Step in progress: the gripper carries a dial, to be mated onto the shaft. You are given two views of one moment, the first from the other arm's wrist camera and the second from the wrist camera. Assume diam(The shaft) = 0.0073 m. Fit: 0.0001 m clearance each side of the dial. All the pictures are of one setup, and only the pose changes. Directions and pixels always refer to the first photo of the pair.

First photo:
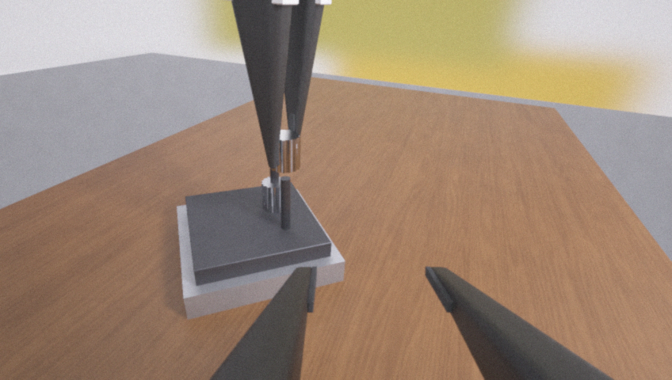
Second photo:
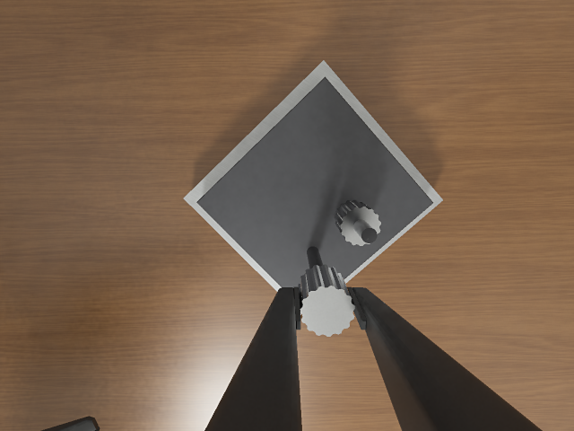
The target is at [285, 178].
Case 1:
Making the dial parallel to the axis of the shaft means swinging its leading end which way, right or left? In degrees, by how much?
0°
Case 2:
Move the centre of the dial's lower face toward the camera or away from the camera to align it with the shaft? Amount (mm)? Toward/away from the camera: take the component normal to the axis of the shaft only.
0 mm

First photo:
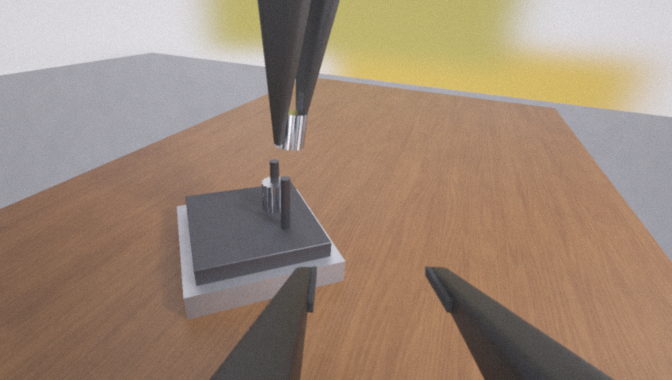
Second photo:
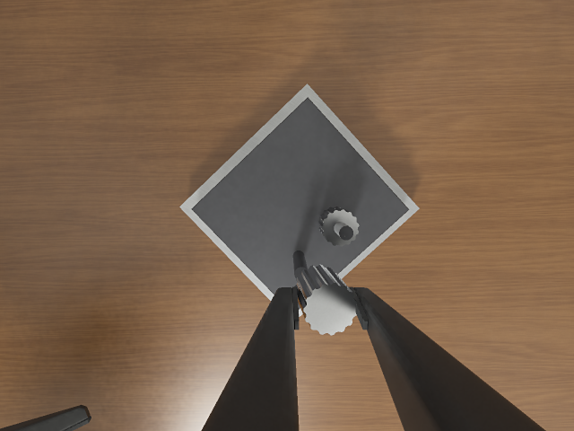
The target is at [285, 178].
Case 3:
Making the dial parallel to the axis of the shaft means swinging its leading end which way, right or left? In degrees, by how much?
6° right
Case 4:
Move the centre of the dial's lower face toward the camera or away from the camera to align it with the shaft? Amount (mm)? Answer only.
6 mm toward

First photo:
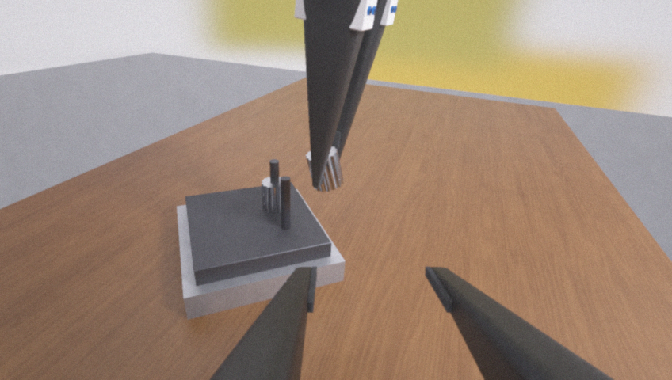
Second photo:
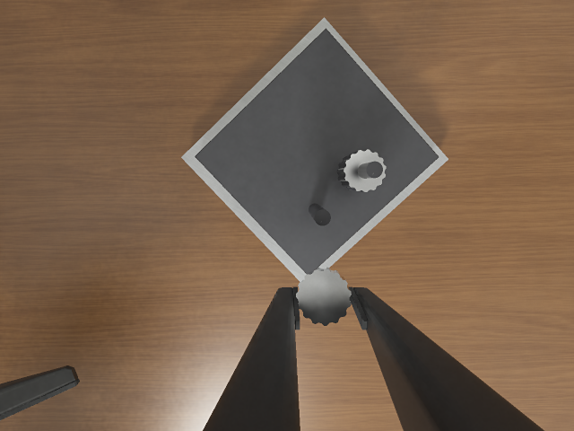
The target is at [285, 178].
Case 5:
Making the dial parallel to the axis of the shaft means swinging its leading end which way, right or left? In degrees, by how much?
15° left
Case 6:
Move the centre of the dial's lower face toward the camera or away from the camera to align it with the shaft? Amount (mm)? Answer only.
12 mm away
